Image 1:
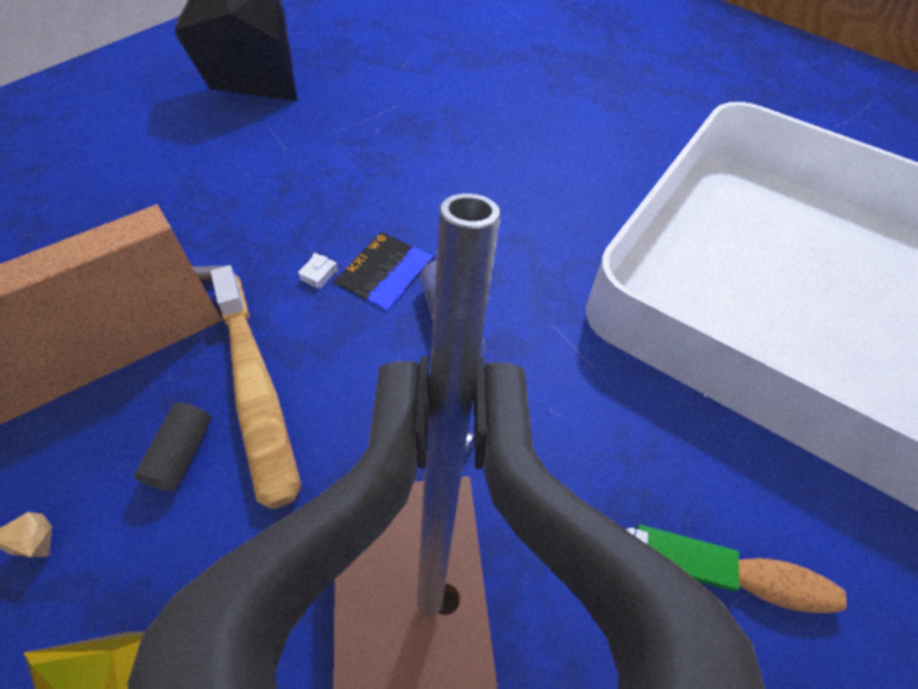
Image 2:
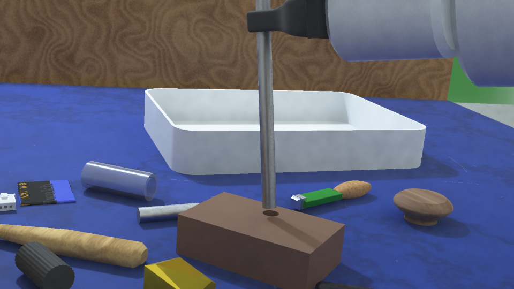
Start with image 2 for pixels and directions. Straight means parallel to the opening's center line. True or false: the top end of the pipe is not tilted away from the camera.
False

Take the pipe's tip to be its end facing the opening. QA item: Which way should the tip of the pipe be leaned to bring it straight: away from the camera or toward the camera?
The tip should be leaned 8° away from the camera.

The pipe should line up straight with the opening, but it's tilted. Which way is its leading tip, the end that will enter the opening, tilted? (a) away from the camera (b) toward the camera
b

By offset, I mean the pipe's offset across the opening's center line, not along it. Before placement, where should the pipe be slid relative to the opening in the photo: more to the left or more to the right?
It should be slid more to the right.

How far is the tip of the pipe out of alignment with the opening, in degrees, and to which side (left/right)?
7 degrees, right

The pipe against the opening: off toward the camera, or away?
toward the camera

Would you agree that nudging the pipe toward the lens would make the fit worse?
Yes
